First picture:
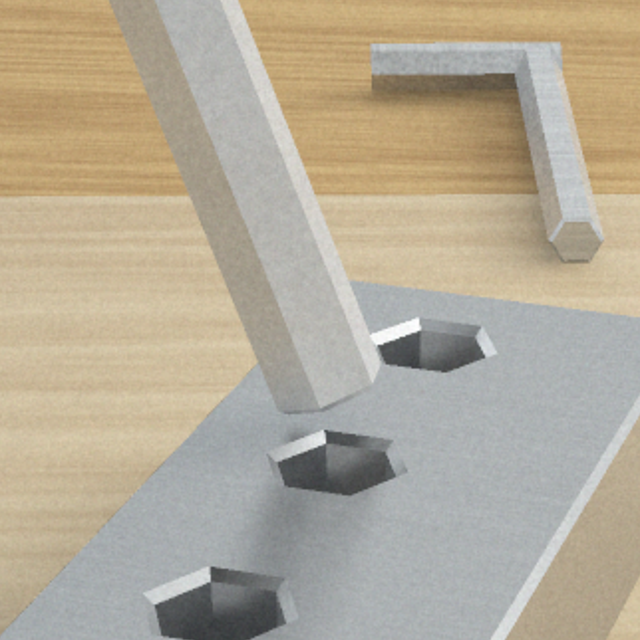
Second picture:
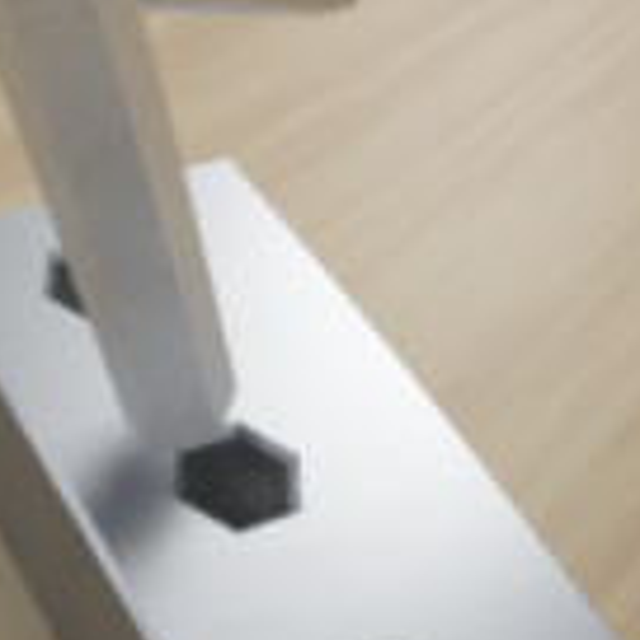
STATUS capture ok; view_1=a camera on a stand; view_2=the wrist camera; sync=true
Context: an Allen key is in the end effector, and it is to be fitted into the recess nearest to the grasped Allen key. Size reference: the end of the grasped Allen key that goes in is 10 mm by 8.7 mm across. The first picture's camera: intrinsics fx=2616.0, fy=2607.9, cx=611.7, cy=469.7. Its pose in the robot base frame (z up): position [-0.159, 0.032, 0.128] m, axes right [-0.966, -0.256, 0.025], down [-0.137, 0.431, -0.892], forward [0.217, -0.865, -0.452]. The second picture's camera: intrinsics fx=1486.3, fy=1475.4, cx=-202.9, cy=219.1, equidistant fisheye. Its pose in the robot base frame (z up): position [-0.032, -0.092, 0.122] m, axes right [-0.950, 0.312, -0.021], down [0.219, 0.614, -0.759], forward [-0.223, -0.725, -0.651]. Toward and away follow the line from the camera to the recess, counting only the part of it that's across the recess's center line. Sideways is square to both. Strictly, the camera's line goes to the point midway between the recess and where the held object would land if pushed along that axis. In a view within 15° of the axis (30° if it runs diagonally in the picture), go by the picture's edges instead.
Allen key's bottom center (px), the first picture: x=332, y=393
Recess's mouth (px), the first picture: x=336, y=462
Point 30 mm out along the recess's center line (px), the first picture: x=328, y=124
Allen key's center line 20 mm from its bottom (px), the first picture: x=246, y=180
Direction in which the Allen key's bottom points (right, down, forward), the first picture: [0.32, 0.88, 0.35]
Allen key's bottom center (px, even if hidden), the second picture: x=181, y=406
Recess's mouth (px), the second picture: x=238, y=475
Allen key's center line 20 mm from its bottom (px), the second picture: x=138, y=261
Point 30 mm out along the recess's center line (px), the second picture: x=315, y=200
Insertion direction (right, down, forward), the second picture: [0.02, 0.76, 0.65]
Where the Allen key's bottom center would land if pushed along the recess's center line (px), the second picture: x=175, y=431
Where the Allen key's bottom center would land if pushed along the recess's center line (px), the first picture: x=333, y=426

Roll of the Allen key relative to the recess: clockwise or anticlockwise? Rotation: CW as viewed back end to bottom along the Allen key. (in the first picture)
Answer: Clockwise

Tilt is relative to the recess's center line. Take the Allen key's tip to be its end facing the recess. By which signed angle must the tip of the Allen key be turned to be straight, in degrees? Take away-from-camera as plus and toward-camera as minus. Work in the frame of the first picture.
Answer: +8°

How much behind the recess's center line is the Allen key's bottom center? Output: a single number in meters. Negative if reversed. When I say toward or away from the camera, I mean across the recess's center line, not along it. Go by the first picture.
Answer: 0.0069

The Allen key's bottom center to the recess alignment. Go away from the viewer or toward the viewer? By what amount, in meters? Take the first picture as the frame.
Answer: 0.0069 m toward

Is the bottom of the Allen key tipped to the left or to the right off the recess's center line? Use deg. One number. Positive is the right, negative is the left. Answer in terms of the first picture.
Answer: 19

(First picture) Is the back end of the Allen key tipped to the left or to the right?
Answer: left
